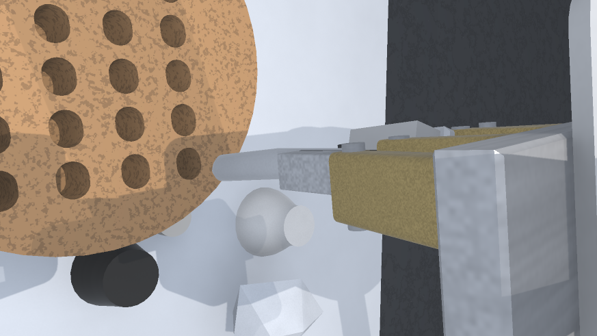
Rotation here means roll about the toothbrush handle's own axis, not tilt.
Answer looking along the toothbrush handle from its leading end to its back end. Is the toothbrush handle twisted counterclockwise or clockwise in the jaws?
Counterclockwise

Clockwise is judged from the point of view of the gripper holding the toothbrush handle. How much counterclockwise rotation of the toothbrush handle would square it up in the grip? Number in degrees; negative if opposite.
20.0
